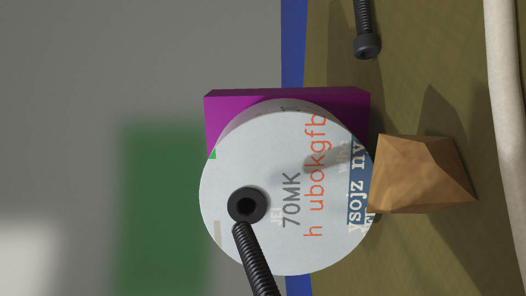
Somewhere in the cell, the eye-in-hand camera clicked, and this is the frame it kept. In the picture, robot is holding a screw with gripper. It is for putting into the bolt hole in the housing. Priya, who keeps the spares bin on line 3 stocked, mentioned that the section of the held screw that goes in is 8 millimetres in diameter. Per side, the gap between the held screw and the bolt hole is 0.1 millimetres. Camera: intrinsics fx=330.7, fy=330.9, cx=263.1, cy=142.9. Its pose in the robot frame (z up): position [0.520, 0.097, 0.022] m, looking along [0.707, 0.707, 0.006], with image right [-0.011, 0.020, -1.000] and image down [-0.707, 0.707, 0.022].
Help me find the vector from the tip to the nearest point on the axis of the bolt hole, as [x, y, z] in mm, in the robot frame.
[-1.3, 2.3, -1.1]

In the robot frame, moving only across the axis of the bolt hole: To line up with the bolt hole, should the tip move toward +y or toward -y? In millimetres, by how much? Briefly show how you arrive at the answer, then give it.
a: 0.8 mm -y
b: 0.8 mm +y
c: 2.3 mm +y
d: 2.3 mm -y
Move to the right ≈ 1.4 mm, along [-0.07, 0.12, -0.99]
Move further from the camera ≈ 2.5 mm, along [-0.48, 0.87, 0.14]
y: 1.4 × 0.12 + 2.5 × 0.87 = 2.3 mm
Answer: c

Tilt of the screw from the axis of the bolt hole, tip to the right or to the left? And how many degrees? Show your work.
Tip at [241, 227]
30 mm back along its center line: [265, 291]
If it were straight, that would be at [234, 280]
The difference has a component of 32.8 px to the right
At about 3.26 px/mm, that's 32.8 / 3.26 = 10.1 mm
Its back end leans asin(10.1 / 30) = 20° that way, so its tip points to the left
Answer: Left, 20°

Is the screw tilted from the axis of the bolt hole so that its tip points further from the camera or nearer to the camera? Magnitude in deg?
Nearer, 10°

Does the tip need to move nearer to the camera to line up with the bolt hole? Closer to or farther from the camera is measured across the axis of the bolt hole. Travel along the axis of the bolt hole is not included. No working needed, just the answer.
No

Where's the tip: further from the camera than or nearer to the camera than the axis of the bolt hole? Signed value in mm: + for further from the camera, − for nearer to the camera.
-2.5

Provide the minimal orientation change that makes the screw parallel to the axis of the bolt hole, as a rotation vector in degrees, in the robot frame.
[-9, 16, 12]

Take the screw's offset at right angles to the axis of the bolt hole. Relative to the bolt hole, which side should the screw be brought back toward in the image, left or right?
Right

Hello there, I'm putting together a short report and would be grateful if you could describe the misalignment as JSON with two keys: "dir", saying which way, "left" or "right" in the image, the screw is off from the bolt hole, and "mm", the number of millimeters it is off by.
{"dir": "left", "mm": 1.4}
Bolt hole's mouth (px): [246, 207]
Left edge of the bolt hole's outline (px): [237, 206]
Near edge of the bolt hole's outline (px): [247, 198]
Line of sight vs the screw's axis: 44°
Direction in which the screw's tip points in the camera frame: [-0.31, -0.45, 0.84]
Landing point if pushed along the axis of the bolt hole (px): [244, 201]
